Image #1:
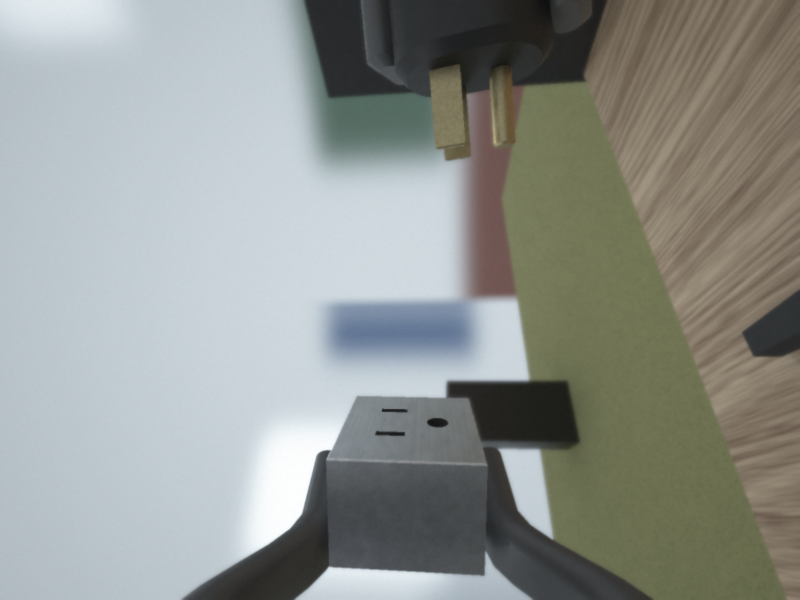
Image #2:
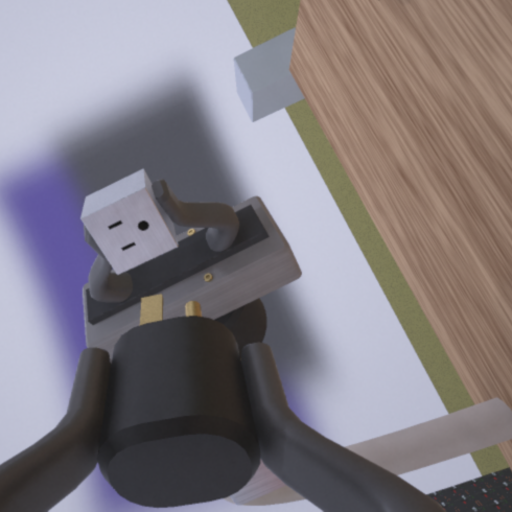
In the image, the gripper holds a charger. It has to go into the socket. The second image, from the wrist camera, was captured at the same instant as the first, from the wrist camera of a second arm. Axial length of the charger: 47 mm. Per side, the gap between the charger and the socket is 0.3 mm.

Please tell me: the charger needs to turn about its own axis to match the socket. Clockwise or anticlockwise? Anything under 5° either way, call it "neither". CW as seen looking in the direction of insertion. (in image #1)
Anticlockwise
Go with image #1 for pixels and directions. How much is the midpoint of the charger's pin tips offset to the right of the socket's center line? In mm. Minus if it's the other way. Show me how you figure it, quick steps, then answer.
Tip at (477, 150), socket at (413, 421)
Gap along the axis ≈ 63.9 mm
Pushed straight in, it lands at (472, 422)
Its miss has a component of 59.2 px to the right
Scale that way ≈ 4.12 px/mm
Offset = 59.2 / 4.12 = 14.4 mm
Answer: 14.4
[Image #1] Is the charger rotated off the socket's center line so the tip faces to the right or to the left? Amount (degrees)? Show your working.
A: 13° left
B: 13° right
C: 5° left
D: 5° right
Tip at (477, 150)
20 mm back along its center line: (471, 55)
If it were straight, that would be at (479, 54)
The difference has a component of 8.3 px to the left
At about 4.67 px/mm, that's 8.3 / 4.67 = 1.8 mm
Its tail end leans asin(1.8 / 20) = 5° that way, so its tip points to the right
Answer: D
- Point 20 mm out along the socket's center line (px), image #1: (413, 342)
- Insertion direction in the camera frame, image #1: [0.01, 0.99, 0.12]
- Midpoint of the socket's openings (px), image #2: (131, 231)
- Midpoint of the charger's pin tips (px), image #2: (174, 309)
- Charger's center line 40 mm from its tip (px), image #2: (178, 437)
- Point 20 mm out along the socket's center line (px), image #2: (132, 254)
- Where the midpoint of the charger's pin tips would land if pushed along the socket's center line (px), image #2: (159, 216)
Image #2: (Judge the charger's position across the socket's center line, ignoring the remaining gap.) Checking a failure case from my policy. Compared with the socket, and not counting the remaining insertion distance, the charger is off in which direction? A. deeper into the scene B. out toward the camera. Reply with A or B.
B
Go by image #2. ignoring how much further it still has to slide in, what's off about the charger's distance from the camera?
it's too close
